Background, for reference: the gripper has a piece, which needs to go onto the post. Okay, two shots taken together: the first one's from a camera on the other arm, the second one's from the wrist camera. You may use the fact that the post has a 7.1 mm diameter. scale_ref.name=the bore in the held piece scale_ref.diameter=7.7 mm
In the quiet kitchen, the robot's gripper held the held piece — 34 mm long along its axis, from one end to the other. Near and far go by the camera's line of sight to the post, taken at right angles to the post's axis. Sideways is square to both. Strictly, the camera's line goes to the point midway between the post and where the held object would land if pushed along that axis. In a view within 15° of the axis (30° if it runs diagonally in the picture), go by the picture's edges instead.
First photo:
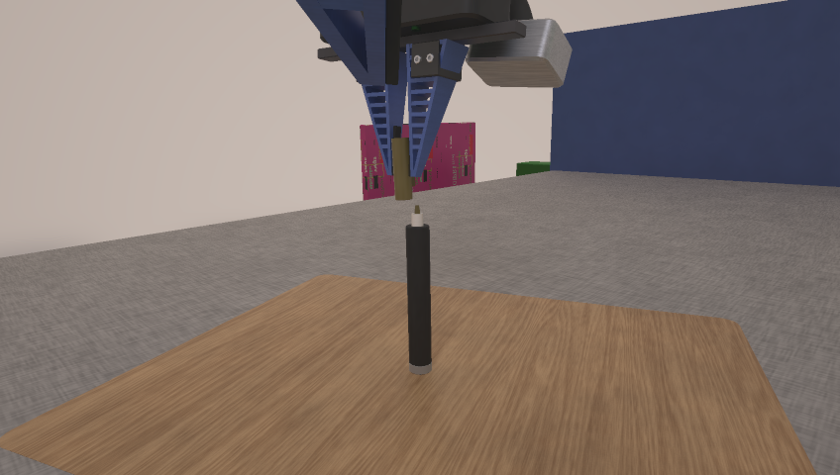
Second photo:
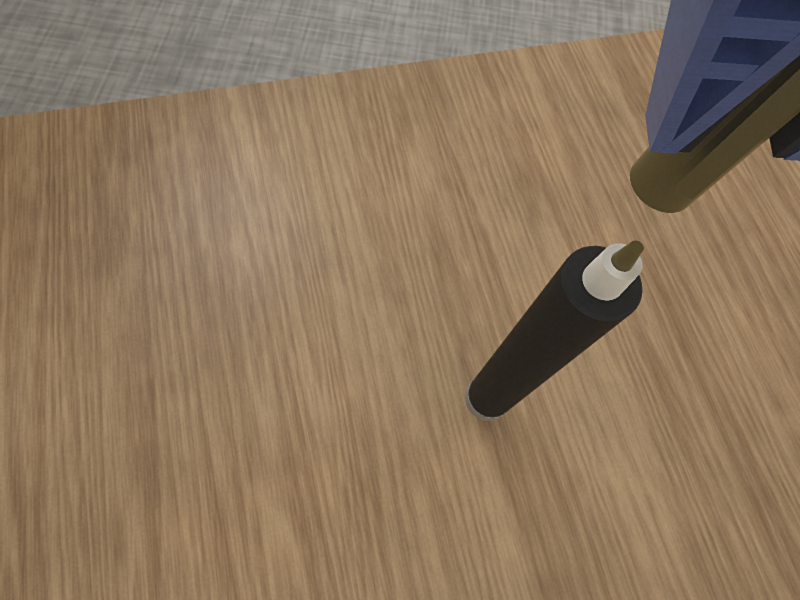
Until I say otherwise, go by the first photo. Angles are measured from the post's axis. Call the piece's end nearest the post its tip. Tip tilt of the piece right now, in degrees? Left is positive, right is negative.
-2°
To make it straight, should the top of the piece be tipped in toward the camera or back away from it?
It should be tipped 3 degrees in toward the camera.
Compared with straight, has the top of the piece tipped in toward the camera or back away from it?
It has tipped 3 degrees back away from the camera.
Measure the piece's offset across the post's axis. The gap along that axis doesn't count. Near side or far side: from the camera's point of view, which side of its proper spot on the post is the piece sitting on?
Near side
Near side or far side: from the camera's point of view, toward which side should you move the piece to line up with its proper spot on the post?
Far side
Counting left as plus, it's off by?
7.5 mm
